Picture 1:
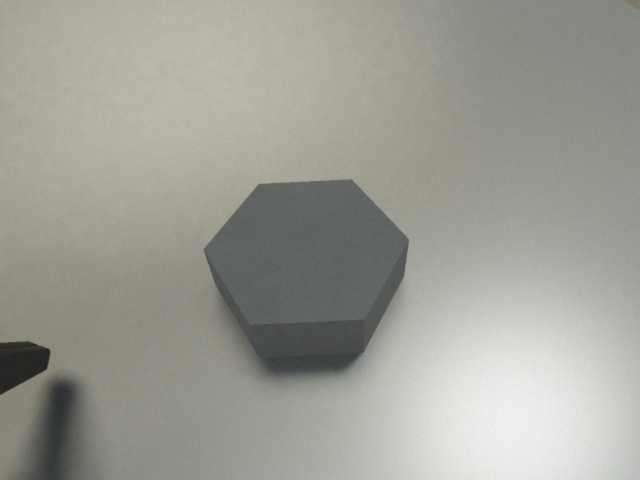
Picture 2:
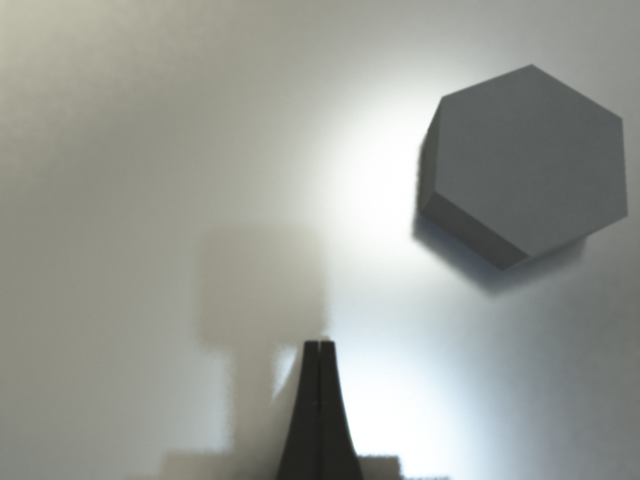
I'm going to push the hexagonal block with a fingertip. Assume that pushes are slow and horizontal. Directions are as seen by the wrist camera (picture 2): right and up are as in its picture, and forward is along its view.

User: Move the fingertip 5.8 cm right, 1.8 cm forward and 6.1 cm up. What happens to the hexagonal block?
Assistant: It slides, and turns clockwise by about 20° (seen from above).

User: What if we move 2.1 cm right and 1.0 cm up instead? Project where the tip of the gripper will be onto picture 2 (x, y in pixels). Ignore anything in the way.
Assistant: (394, 313)
